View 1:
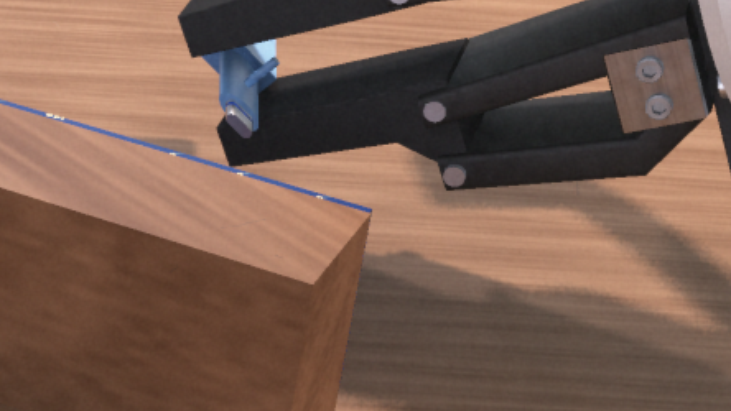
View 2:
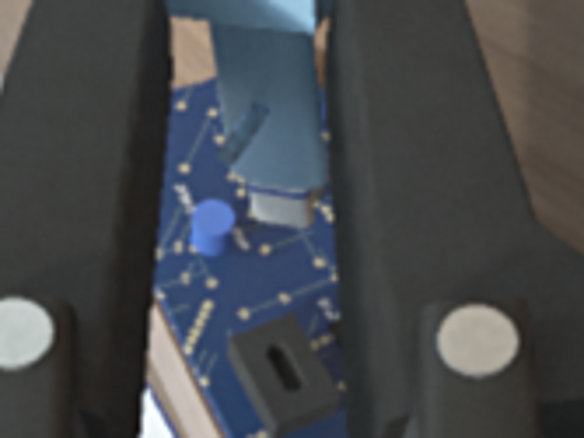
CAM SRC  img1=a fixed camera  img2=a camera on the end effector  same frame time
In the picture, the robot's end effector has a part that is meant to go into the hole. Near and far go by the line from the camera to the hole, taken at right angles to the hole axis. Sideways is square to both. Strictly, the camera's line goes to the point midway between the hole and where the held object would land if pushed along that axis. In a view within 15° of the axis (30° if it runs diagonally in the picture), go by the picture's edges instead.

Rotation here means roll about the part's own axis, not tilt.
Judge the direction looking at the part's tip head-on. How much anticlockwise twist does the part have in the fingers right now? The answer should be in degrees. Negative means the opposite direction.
23
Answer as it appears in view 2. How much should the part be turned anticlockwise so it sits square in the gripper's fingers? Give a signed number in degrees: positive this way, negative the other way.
23
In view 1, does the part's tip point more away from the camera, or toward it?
Toward
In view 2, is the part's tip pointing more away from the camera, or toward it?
Away
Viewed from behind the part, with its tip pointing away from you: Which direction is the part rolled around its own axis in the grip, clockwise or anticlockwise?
Clockwise
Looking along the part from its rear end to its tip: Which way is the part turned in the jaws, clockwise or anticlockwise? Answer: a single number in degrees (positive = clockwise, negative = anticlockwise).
23
